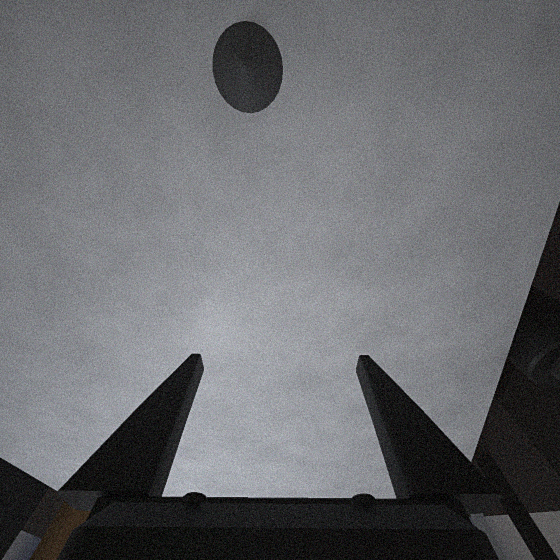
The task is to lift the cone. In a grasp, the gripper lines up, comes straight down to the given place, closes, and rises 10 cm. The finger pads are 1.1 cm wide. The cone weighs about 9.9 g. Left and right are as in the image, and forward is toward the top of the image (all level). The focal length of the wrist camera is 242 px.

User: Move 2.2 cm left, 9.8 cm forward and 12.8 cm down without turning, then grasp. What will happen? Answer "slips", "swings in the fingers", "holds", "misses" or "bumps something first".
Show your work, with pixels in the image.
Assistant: Open fingertips: (199, 107) and (296, 108)
Their height above the table: 1.0 cm
Way in: clear.
Between the pads: nothing. They close 0.4 cm short of it.
Answer: misses
